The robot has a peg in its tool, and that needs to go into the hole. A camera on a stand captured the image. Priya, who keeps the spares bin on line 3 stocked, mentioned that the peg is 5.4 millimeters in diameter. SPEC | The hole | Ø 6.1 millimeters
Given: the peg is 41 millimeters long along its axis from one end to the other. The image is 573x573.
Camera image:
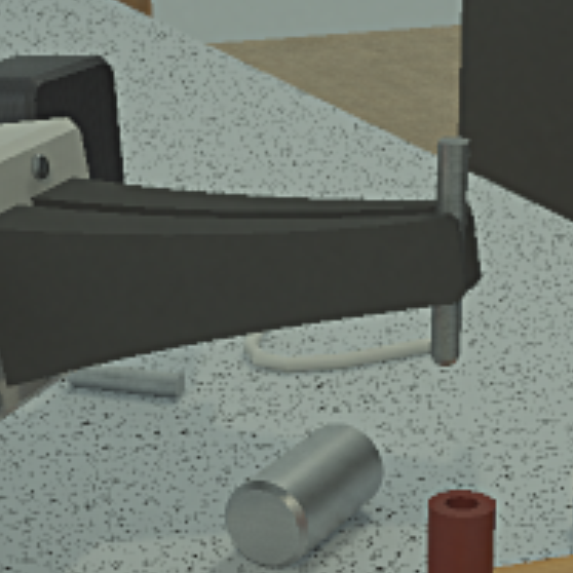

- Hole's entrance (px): (462, 503)
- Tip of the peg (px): (444, 365)
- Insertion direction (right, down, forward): [-0.02, 0.93, 0.38]
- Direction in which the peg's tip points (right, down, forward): [-0.03, 0.92, 0.38]
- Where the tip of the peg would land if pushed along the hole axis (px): (441, 499)
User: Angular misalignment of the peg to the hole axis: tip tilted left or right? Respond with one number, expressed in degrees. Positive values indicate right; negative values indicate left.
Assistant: -1
